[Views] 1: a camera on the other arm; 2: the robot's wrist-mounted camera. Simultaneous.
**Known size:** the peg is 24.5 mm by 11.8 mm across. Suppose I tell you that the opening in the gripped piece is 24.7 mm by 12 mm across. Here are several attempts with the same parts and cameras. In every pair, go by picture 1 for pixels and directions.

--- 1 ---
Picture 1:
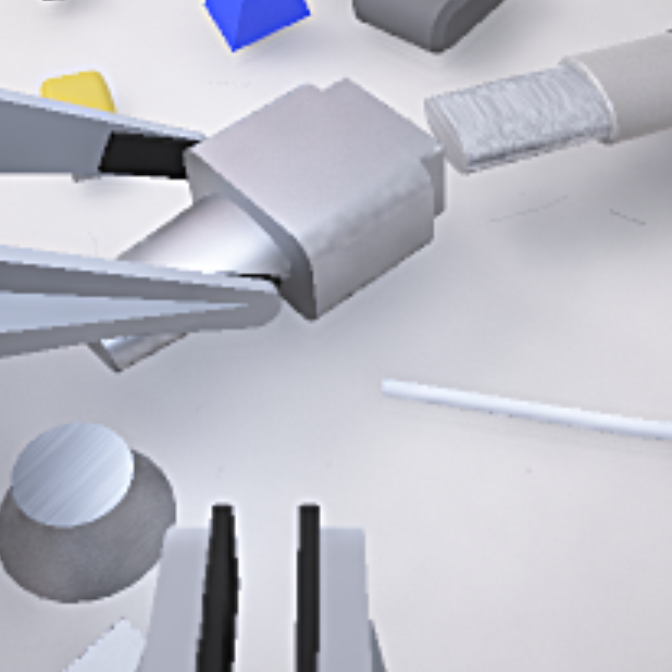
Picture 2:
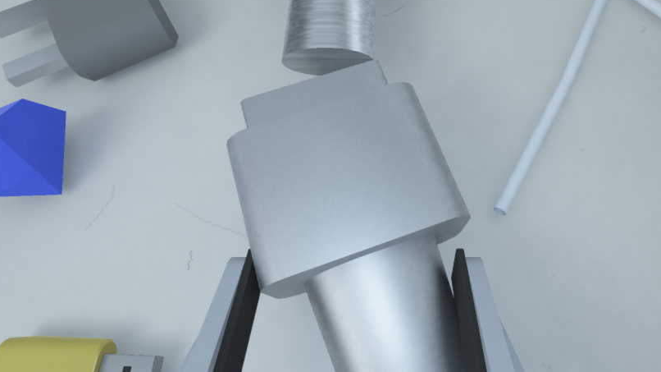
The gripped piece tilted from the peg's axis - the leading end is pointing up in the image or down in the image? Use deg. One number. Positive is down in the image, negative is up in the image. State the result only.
-15
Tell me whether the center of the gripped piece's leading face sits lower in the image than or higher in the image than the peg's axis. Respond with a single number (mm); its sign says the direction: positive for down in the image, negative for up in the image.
-1
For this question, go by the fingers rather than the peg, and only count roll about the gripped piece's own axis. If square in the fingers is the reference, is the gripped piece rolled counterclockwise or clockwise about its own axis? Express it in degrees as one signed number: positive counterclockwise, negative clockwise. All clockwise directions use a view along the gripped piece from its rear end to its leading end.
1
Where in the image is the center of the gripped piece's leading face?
(394, 143)
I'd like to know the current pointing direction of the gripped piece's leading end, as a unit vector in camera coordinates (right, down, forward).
[0.77, -0.50, 0.40]
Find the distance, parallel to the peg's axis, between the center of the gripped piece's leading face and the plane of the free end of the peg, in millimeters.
11 mm

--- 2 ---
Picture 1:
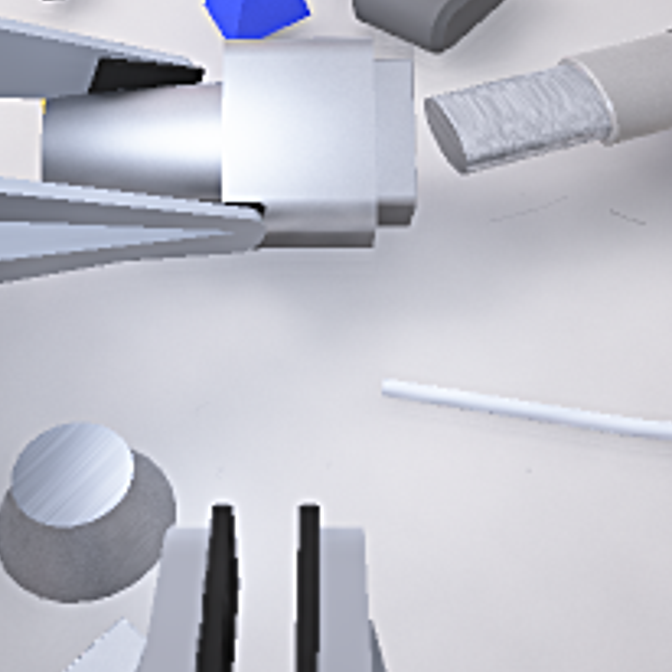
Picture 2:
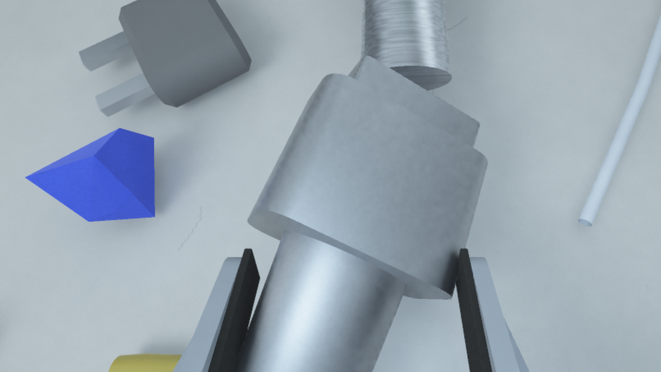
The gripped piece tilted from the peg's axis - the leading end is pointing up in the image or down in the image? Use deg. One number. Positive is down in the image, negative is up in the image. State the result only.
14
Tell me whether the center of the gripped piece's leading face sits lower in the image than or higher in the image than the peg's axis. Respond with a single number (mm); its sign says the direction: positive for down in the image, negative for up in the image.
0
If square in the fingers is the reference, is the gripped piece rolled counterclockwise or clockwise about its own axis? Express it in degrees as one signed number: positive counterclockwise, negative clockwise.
-25
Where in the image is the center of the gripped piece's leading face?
(411, 143)
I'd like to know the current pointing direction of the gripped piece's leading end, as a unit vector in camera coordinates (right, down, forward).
[1.00, -0.01, 0.01]
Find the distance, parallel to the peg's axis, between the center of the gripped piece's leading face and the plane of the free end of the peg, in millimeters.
8 mm
